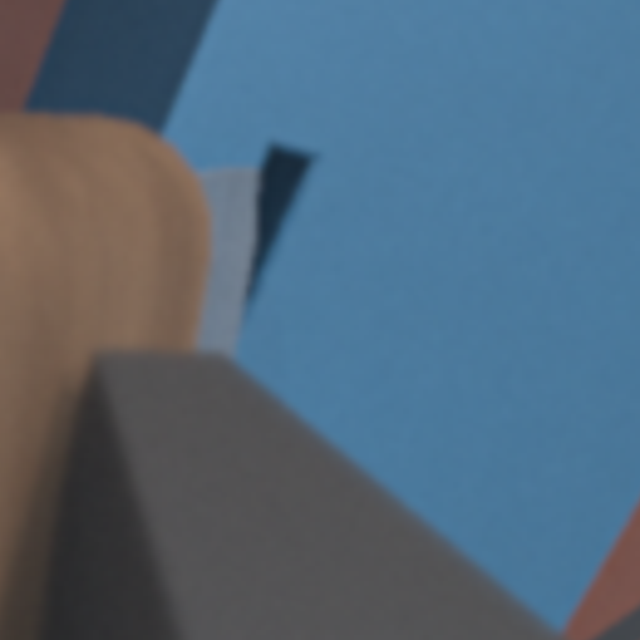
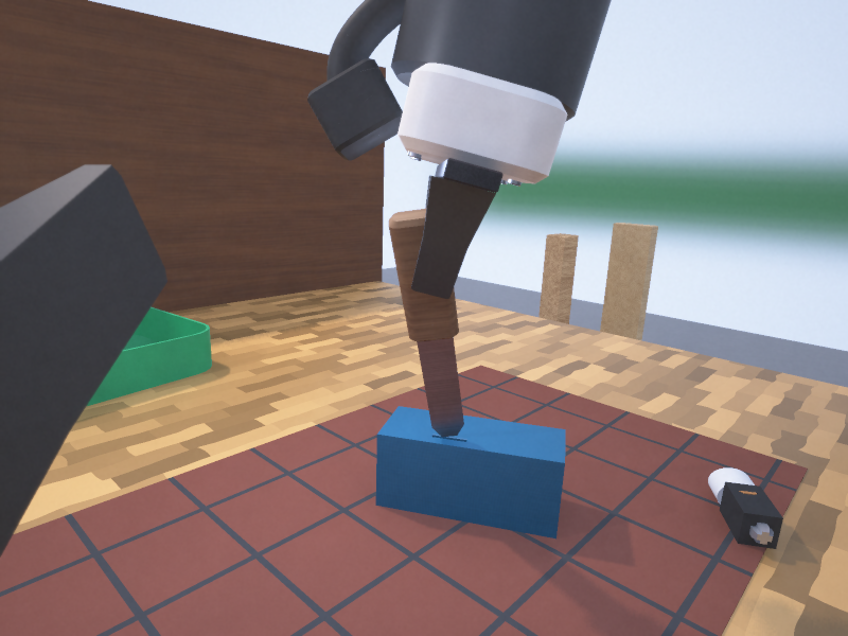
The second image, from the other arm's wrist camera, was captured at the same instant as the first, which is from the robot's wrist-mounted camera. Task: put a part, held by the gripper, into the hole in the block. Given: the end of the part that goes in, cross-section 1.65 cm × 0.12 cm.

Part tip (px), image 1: (238,304)
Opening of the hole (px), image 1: (227,298)
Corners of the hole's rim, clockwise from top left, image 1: (272,148), (314,159), (186,437), (147,427)
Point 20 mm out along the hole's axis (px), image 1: (310,394)
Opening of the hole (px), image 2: (449,437)
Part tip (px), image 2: (449,435)
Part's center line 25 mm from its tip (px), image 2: (444,401)
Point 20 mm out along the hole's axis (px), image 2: (451,401)
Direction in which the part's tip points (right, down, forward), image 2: [0.13, 0.80, 0.58]
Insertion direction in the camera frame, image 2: [-0.04, 0.97, 0.26]
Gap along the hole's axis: 1 mm
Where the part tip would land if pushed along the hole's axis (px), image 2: (449,437)
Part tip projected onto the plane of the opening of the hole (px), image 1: (235,300)
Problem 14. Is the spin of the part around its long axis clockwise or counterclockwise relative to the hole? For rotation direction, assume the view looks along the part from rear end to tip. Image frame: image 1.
Counterclockwise
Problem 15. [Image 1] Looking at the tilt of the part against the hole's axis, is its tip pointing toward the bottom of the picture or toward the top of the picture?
Down
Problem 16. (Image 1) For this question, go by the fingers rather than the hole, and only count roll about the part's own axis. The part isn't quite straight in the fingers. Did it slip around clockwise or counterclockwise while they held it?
It slipped around clockwise, 2 degrees.
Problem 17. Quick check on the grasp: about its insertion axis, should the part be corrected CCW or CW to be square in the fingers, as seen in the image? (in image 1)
CCW
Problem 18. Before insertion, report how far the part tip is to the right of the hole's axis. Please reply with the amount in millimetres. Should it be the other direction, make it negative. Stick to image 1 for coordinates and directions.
0
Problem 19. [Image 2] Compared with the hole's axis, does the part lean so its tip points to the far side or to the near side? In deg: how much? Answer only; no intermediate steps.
Far side, 22°
